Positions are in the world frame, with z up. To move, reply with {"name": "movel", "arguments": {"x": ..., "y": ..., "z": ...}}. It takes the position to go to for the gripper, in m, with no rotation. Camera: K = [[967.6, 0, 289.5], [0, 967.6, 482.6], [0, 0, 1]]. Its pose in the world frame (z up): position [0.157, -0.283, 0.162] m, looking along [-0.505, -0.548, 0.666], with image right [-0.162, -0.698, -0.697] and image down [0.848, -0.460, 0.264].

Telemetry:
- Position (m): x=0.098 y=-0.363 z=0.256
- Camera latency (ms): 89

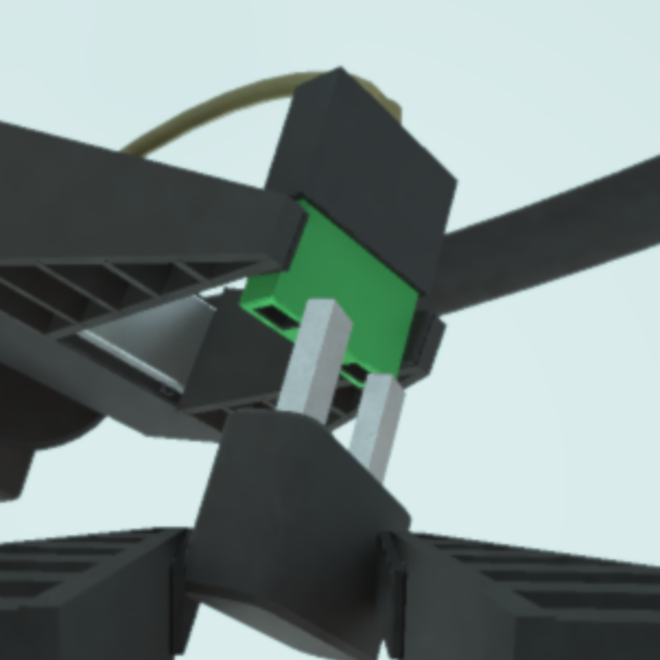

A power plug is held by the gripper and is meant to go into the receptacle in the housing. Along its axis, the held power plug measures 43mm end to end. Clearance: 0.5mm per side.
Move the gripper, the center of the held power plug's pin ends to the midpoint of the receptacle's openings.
{"name": "movel", "arguments": {"x": 0.076, "y": -0.377, "z": 0.282}}
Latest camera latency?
89 ms
